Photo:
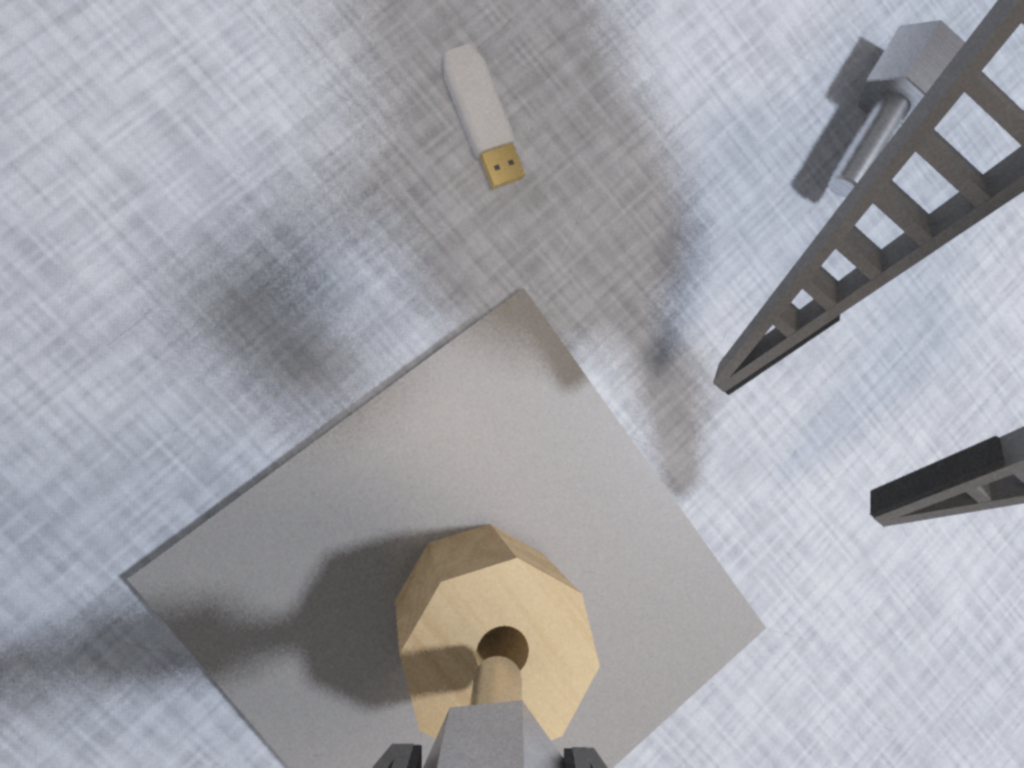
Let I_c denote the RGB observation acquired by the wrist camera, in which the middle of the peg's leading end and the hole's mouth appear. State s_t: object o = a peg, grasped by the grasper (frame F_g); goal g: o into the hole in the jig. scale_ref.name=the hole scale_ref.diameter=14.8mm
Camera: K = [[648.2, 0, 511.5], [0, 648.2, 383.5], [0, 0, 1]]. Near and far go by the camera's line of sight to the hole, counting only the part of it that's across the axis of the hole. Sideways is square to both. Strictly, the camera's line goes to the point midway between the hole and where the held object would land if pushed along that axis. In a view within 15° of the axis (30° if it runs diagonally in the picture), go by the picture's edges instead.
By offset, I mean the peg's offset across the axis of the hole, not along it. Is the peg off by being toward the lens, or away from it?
Away from the lens, 1.0 mm.
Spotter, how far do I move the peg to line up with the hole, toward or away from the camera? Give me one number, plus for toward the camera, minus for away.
+1.0 mm
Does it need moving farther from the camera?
No.
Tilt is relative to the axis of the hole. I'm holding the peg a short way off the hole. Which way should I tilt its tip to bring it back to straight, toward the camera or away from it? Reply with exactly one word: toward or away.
toward
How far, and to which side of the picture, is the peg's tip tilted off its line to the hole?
10.2° to the right
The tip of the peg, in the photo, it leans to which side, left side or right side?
right
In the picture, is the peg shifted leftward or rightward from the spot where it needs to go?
It's shifted leftward.
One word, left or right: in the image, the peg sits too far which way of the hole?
left
